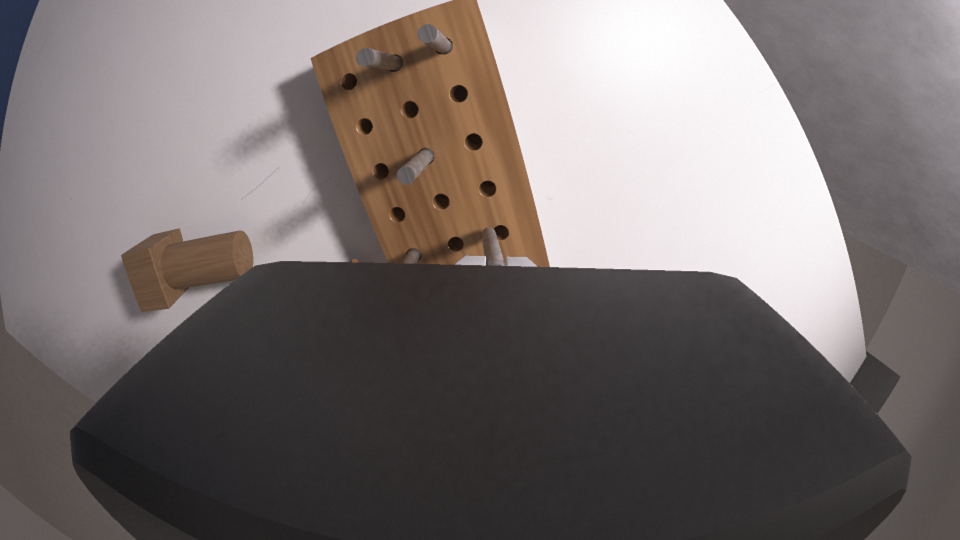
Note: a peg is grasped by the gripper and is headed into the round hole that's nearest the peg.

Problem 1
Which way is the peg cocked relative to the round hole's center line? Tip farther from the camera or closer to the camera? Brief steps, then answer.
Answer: Tip at (488, 234)
30 mm back along its center line: (492, 252)
If it were straight, that would be at (486, 264)
The difference has a component of 11.2 px closer to the camera
At about 2.38 px/mm, that's 11.2 / 2.38 = 4.7 mm
Its back end leans asin(4.7 / 30) = 9° that way, so its tip points farther from the camera
=> Farther
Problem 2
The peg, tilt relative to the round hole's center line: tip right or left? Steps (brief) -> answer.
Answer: Tip at (488, 234)
30 mm back along its center line: (492, 252)
If it were straight, that would be at (486, 264)
The difference has a component of 5.7 px right
At about 2.65 px/mm, that's 5.7 / 2.65 = 2.2 mm
Its back end leans asin(2.2 / 30) = 4° that way, so its tip points left
=> Left
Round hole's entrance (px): (500, 232)
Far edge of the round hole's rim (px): (500, 240)
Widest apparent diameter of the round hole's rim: 16 px
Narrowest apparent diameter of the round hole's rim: 15 px
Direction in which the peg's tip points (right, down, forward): [-0.04, -0.33, 0.94]
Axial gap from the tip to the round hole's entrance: 3.0 mm
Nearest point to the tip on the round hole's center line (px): (500, 235)
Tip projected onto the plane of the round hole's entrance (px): (488, 231)
